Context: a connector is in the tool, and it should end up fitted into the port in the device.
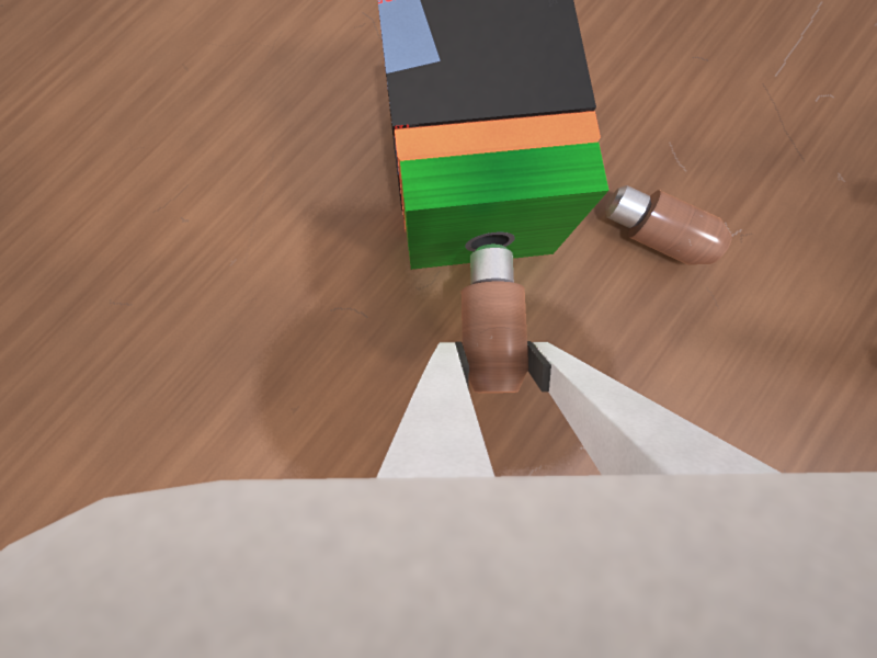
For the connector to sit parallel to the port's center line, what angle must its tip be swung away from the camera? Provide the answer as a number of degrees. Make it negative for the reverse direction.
-2
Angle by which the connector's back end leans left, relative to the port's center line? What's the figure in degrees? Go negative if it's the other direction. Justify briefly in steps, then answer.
Tip at (491, 249)
30 mm back along its center line: (494, 339)
If it were straight, that would be at (504, 339)
The difference has a component of 10.4 px left
At about 3.19 px/mm, that's 10.4 / 3.19 = 3.3 mm
Its back end leans asin(3.3 / 30) = 6° that way, so its tip points right
Answer: 6
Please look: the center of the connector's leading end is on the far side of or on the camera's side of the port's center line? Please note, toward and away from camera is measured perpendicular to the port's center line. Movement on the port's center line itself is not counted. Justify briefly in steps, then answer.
Tip at (491, 249), port at (489, 242)
Gap along the axis ≈ 7.6 mm
Pushed straight in, it lands at (487, 228)
Its miss has a component of 14.3 px towards the camera
Scale that way ≈ 1.07 px/mm
Offset = 14.3 / 1.07 = 13.4 mm
Answer: Camera's side
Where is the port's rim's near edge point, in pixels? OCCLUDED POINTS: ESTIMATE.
(488, 235)
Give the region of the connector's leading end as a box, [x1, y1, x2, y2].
[476, 244, 505, 255]
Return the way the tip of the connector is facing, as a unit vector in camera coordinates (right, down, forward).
[-0.01, -0.98, 0.19]
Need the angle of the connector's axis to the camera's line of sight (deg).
69°
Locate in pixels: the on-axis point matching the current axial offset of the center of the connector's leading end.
(492, 262)
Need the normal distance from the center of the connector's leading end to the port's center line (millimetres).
13.4 mm
